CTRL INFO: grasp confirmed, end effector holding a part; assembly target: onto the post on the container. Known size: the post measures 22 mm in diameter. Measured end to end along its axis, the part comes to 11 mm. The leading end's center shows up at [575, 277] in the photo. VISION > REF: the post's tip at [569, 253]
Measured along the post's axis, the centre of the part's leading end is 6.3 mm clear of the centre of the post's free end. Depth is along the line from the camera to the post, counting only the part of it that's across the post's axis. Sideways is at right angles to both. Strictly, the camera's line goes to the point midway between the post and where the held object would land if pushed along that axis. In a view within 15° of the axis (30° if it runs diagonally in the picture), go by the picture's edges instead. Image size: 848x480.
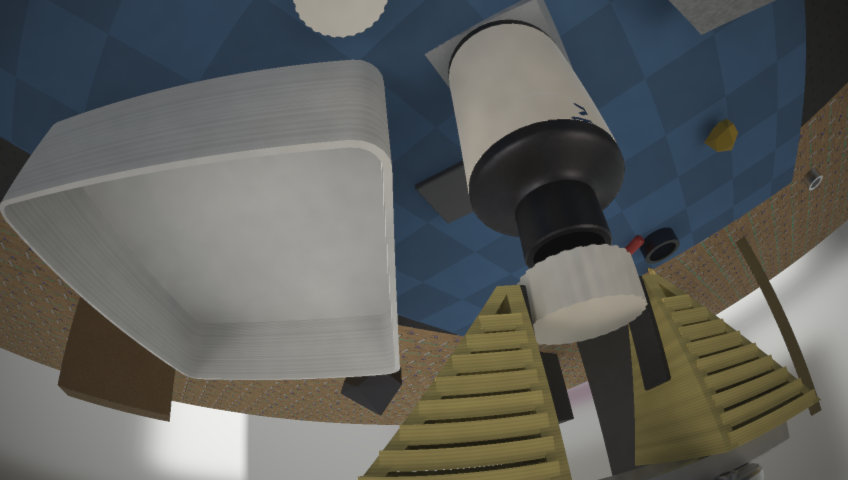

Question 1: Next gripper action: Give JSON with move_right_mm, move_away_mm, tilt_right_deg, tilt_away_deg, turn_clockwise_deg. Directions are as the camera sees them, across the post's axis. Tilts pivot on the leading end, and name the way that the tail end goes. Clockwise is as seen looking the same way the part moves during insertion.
{"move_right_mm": 0.2, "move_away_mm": -0.5, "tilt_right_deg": 0, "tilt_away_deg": 0, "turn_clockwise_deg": 0}
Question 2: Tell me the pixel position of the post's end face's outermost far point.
[574, 271]
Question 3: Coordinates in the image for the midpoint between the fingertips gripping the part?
[578, 289]
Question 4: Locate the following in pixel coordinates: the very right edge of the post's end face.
[611, 240]
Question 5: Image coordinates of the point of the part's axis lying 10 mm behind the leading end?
[585, 317]
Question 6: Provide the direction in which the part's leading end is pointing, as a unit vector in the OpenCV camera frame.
[-0.05, -0.83, 0.56]
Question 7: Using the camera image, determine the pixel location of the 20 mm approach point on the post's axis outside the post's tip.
[590, 332]
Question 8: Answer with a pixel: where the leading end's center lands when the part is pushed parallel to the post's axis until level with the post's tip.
[569, 254]
